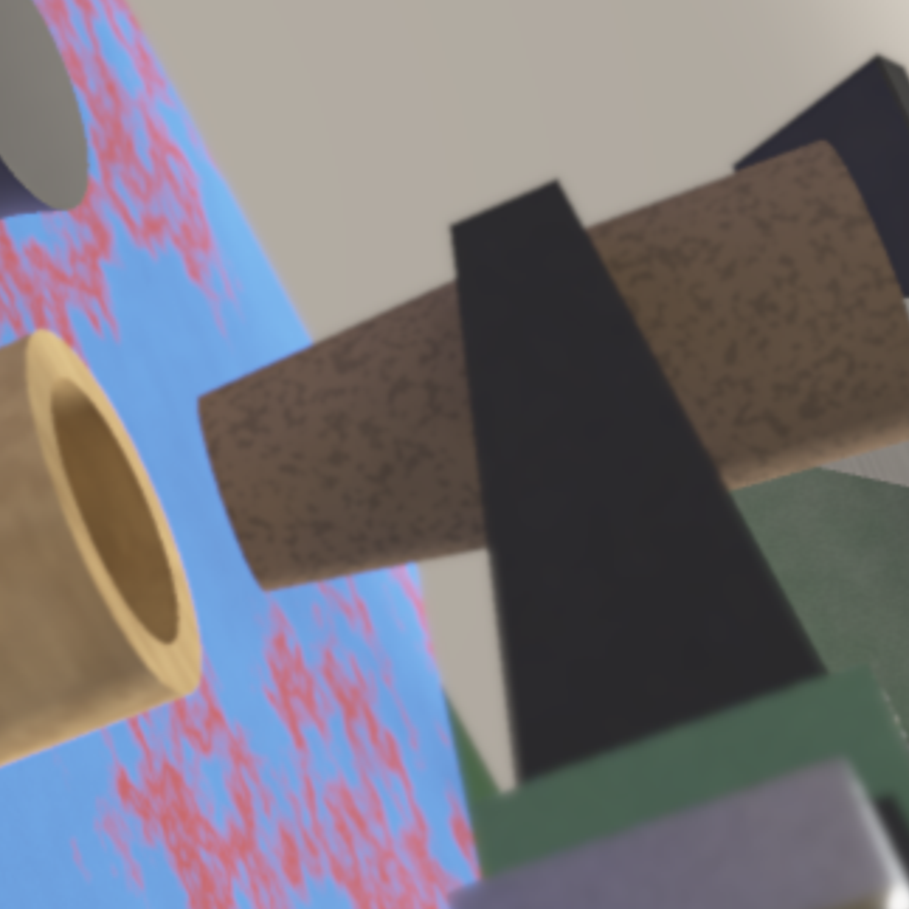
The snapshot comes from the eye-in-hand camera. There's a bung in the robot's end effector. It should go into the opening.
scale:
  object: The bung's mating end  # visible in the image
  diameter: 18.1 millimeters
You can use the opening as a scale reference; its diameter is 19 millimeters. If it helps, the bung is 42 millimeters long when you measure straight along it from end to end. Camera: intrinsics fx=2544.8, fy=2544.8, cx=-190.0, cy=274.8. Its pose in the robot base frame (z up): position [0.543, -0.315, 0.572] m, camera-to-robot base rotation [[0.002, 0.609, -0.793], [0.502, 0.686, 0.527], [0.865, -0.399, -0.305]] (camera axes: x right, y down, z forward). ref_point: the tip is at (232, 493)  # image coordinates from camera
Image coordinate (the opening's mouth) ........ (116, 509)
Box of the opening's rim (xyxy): [50, 377, 179, 644]
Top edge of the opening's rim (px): (60, 376)
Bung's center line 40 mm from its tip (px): (846, 295)
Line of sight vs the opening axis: 76°
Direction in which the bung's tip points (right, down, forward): [-0.91, 0.33, 0.25]
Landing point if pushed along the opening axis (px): (133, 533)
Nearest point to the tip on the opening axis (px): (215, 468)
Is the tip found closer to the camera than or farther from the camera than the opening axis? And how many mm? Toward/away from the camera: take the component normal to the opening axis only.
Farther, 1.9 mm
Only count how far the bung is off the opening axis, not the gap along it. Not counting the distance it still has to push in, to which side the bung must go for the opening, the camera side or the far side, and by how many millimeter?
To the camera side, 1.9 mm.
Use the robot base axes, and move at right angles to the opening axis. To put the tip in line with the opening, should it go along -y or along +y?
-y
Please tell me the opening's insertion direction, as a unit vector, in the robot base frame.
[0.00, 0.00, -1.00]
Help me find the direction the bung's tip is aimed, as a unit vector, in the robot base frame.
[0.00, -0.10, -1.00]
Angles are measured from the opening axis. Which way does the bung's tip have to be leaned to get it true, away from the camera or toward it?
Away
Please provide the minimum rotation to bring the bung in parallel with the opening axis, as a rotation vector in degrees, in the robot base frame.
[6, 0, 0]
